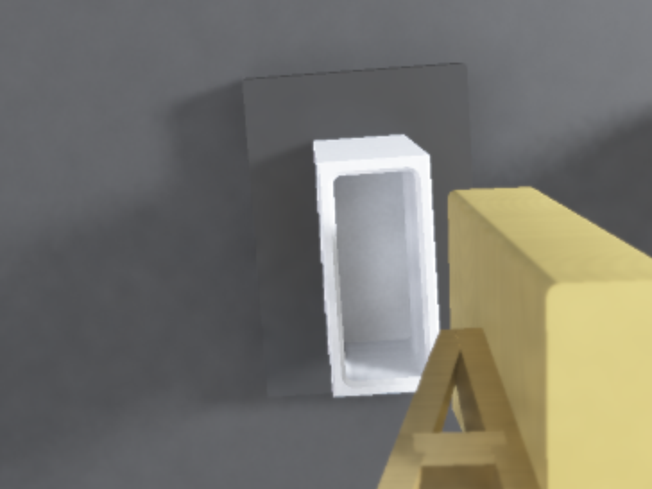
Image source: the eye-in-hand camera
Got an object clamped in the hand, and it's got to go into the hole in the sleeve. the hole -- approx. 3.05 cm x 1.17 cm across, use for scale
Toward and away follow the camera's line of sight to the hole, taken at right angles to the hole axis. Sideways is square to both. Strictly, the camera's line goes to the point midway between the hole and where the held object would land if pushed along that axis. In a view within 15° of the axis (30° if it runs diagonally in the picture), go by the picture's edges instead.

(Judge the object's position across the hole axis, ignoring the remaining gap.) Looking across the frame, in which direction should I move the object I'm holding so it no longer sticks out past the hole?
To the left.

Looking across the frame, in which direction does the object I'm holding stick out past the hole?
To the right.

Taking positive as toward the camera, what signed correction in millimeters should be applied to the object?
+7.1 mm

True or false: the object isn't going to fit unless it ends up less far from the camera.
True

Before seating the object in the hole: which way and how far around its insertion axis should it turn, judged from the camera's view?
counterclockwise 2°
